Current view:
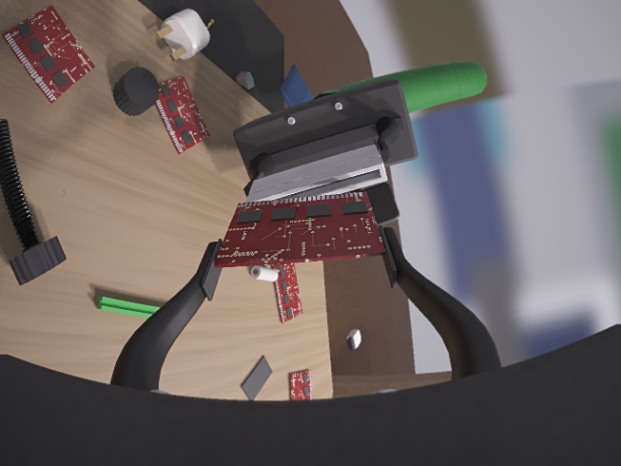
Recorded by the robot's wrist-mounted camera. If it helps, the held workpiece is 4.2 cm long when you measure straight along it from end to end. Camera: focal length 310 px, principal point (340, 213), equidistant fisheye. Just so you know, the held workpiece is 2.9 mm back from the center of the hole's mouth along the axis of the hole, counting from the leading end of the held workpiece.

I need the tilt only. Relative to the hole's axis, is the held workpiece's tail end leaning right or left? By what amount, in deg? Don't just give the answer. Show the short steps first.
Leading end at (301, 198)
30 mm back along its center line: (298, 238)
If it were straight, that would be at (297, 241)
The difference has a component of 0.9 px right
At about 2.82 px/mm, that's 0.9 / 2.82 = 0.3 mm
Its tail end leans asin(0.3 / 30) = 1° that way, so its leading end points left
Final answer: right, 1°
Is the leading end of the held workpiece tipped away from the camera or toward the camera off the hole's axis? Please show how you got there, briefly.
Leading end at (301, 198)
30 mm back along its center line: (298, 238)
If it were straight, that would be at (297, 241)
The difference has a component of 2.4 px toward the camera
At about 2.22 px/mm, that's 2.4 / 2.22 = 1.1 mm
Its tail end leans asin(1.1 / 30) = 2° that way, so its leading end points away from the camera
Final answer: away
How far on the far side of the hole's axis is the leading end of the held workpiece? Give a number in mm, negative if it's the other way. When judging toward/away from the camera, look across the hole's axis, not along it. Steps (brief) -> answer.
Leading end at (301, 198), hole at (314, 191)
Gap along the axis ≈ 2.9 mm
Pushed straight in, it lands at (301, 195)
Its miss has a component of 4.3 px away from the camera
Scale that way ≈ 1.97 px/mm
Offset = 4.3 / 1.97 = 2.2 mm
Final answer: 2.2
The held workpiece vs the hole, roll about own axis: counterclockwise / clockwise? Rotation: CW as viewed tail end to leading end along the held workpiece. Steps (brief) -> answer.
Across its leading end, its midline runs from (240, 204) to (364, 193)
Matched to the hole, that would run from (245, 216) to (362, 180)
So it's rolled about 13° clockwise
Final answer: clockwise
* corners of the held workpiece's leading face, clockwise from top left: (240, 202), (364, 191), (364, 194), (241, 205)
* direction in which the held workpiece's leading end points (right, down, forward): [-0.07, -0.51, 0.86]
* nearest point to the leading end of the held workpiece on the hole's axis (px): (314, 195)
